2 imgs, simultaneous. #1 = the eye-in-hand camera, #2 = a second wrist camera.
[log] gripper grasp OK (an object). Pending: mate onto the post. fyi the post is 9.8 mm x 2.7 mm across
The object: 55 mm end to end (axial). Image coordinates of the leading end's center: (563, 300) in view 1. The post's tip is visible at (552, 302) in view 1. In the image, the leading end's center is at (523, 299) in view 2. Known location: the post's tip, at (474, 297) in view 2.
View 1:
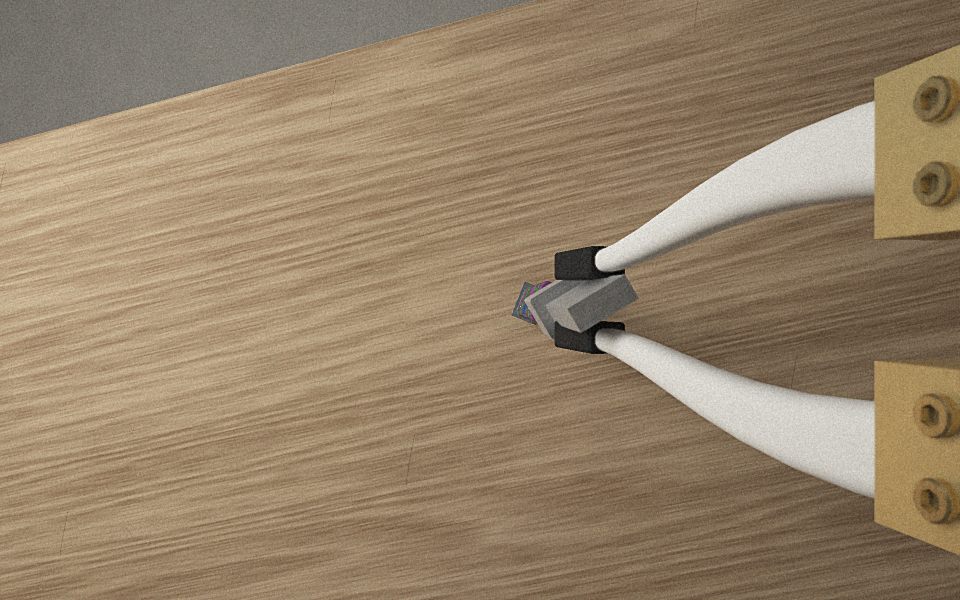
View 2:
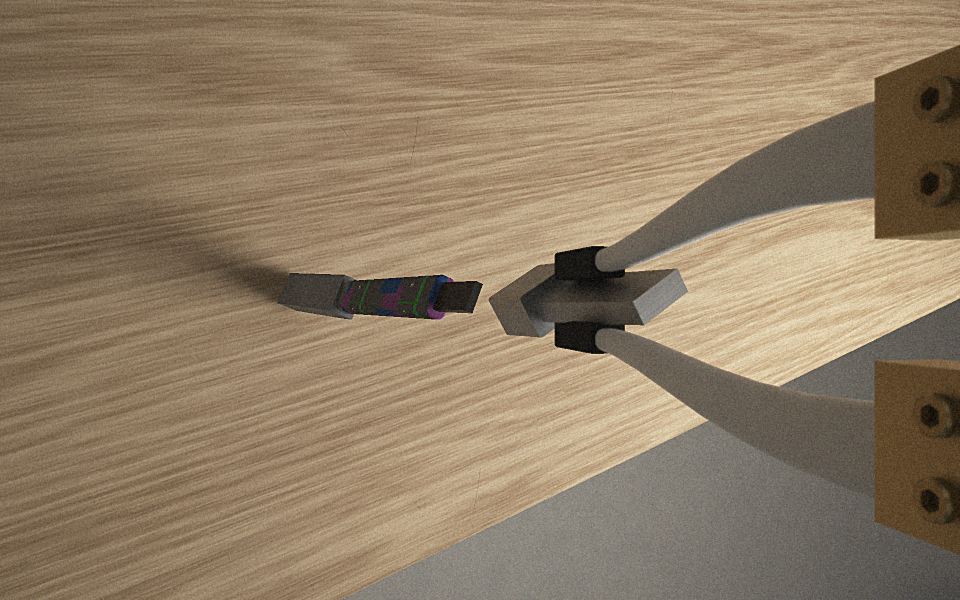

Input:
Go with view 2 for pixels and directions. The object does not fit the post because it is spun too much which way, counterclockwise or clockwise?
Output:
clockwise
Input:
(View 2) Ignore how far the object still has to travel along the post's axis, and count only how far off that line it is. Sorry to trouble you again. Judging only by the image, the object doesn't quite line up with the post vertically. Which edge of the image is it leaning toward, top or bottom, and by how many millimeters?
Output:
Bottom, 0.7 mm
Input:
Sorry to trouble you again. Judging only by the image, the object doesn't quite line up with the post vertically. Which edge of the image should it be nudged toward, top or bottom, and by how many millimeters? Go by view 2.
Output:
Top, 0.7 mm
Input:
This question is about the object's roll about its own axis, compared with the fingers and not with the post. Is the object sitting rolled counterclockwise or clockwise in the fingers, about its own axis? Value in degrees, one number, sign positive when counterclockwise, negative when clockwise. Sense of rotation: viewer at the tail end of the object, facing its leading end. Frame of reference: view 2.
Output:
31
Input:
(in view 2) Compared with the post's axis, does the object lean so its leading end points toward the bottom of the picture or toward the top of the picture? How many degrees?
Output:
Down, 1 degree
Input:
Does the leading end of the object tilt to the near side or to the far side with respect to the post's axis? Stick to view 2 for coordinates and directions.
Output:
Far side
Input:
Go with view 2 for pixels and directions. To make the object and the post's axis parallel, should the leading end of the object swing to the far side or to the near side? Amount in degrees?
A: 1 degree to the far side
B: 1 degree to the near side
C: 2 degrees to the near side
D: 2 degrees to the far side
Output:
C
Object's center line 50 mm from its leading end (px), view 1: (598, 303)
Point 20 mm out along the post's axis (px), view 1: (559, 302)
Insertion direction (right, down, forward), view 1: [0.01, 0.00, 1.00]
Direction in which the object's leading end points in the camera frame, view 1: [-0.02, -0.01, 1.00]
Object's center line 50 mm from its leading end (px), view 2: (644, 296)
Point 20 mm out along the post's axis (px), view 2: (506, 297)
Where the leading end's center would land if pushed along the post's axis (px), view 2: (473, 299)
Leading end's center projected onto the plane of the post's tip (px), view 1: (553, 300)
